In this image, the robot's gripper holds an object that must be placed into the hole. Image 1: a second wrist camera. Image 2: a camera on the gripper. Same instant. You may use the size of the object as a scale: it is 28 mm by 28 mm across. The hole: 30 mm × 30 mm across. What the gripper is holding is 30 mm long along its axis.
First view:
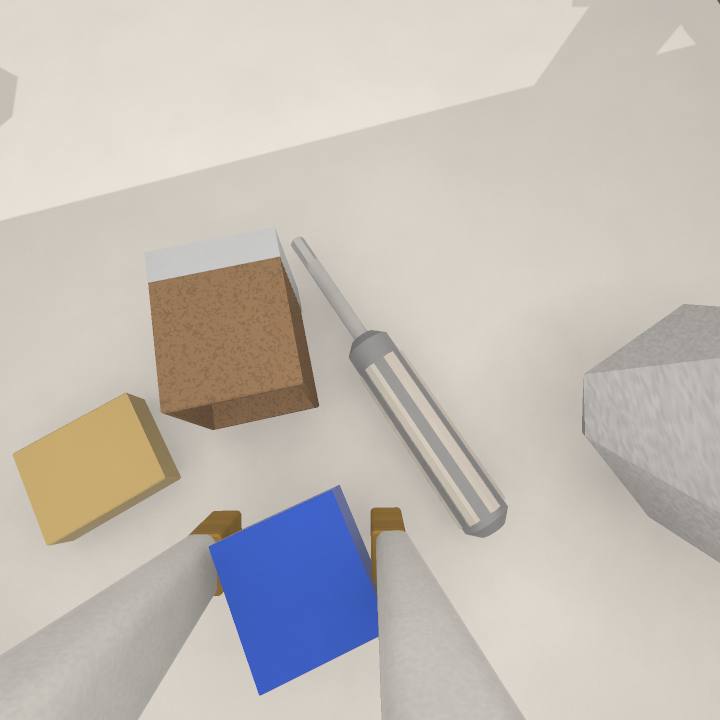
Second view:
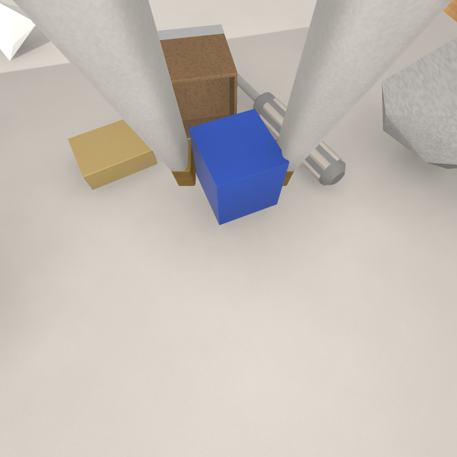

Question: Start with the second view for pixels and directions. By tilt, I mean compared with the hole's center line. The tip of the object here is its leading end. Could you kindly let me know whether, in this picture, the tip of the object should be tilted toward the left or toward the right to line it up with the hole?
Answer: The tip should be tilted toward the right.

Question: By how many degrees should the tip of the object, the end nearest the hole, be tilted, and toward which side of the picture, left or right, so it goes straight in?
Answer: 11° to the right

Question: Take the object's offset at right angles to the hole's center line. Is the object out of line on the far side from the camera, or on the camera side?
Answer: On the camera side, 2.1 mm.

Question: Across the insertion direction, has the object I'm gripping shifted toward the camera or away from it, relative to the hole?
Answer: It has shifted toward the camera.

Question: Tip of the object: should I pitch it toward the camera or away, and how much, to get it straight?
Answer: Away, 4°

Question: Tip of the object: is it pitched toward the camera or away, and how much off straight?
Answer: Toward, 4°

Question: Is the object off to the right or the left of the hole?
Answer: It's off to the right.

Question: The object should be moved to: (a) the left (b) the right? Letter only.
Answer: a
